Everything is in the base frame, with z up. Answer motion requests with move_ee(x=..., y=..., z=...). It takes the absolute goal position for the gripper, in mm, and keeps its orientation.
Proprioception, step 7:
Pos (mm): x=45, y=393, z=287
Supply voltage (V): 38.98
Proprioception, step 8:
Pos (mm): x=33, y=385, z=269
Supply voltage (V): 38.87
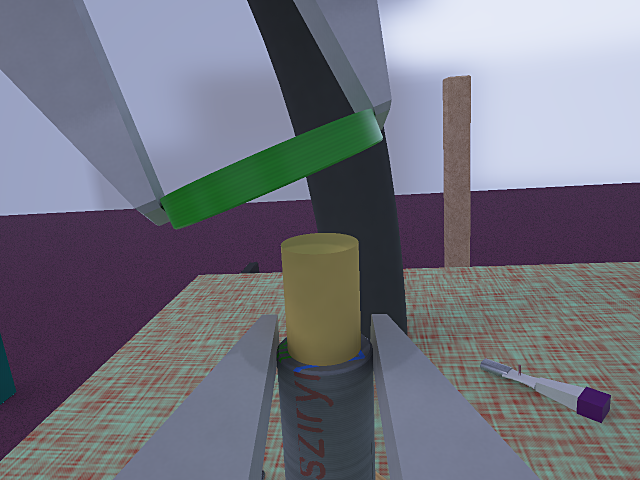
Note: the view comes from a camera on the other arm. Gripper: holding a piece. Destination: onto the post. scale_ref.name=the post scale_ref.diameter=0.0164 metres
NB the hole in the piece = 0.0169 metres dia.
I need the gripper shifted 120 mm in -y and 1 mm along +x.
move_ee(x=34, y=265, z=269)

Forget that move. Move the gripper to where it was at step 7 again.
move_ee(x=45, y=393, z=287)

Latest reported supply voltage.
38.87 V
